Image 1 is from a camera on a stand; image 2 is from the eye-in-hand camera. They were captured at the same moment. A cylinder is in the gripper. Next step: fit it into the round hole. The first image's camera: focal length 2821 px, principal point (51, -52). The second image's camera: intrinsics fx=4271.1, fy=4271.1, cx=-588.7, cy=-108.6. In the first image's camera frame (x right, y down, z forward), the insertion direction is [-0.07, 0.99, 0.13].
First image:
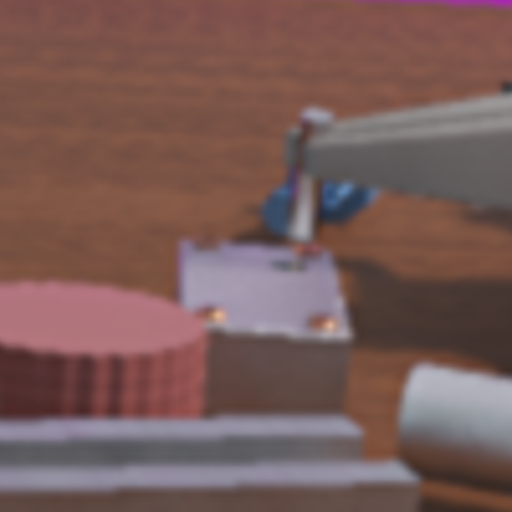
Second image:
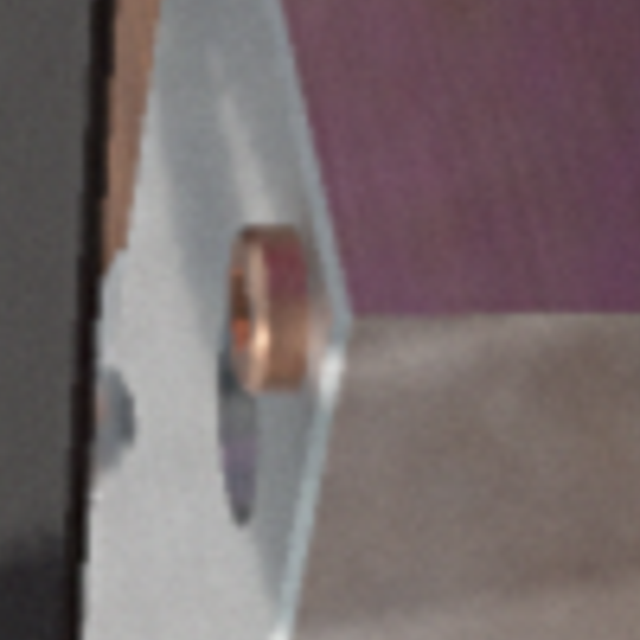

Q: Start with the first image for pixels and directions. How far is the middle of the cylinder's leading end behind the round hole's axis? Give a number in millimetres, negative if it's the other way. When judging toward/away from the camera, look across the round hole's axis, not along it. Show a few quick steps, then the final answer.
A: The first image: tip at (301, 242), round hole at (287, 266)
The second image: tip at (133, 412), round hole at (237, 416)
Let g be the gap along the axis, d the offset away from the first image's camera, and s the offset to the right in the first image
s ≈ 2.5 mm
In the first image it looks 5.4 mm out along the axis: 0.97 g + 0.24 d = 5.4
In the second image it looks -0.2 mm across the axis (down is positive): -0.61 d + 0.79 s = -0.2
Solving: g = 4.7 mm, d = 3.6 mm
So: 3.6
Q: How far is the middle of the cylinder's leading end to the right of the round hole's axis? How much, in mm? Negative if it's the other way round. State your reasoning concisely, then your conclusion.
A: Tip at (301, 242), round hole at (287, 266)
Gap along the axis ≈ 4.7 mm
Pushed straight in, it lands at (299, 263)
Its miss has a component of 11.4 px to the right
Scale that way ≈ 4.59 px/mm
Offset = 11.4 / 4.59 = 2.5 mm
So: 2.5
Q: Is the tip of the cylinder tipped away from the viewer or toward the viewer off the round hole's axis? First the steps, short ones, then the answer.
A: If it were straight, the cylinder would be seen about 77° from end-on
It's seen about 70° from end-on
Its back end leans 77 - 70 = 7° toward the viewer, so its tip points away from the viewer
So: Away
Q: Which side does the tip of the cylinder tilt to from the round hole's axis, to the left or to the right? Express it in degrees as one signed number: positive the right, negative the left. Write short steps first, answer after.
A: Tip at (301, 242)
20 mm back along its center line: (313, 156)
If it were straight, that would be at (308, 153)
The difference has a component of 4.8 px to the right
At about 4.61 px/mm, that's 4.8 / 4.61 = 1.0 mm
Its back end leans asin(1.0 / 20) = 3° that way, so its tip points to the left
So: -3
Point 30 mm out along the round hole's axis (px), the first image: (298, 131)
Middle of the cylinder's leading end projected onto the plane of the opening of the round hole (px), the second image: (257, 411)
